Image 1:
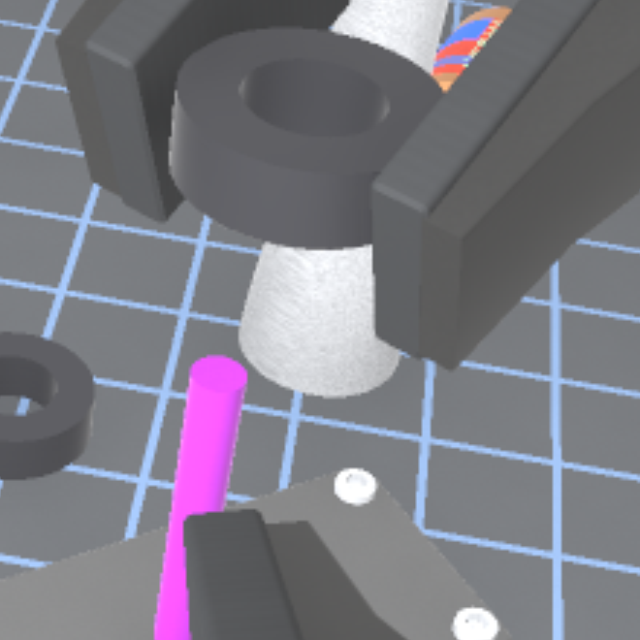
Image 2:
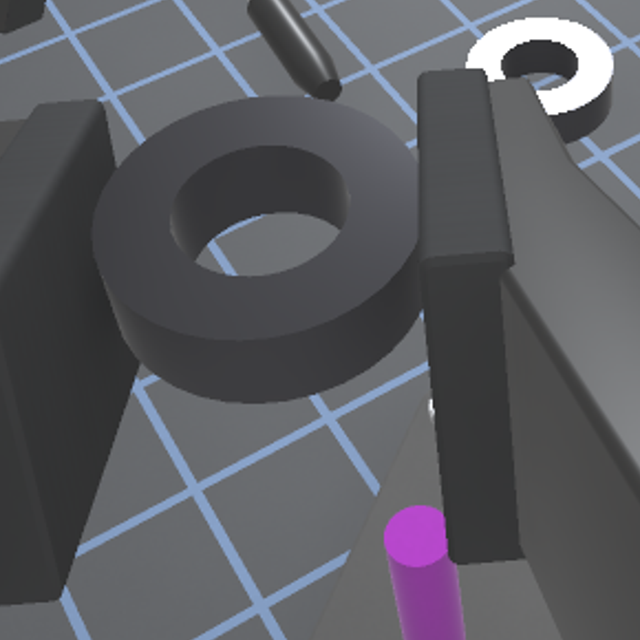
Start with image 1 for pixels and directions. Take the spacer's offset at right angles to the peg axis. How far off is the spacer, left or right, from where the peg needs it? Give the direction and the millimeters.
5.4 mm right
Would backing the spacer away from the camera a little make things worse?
No
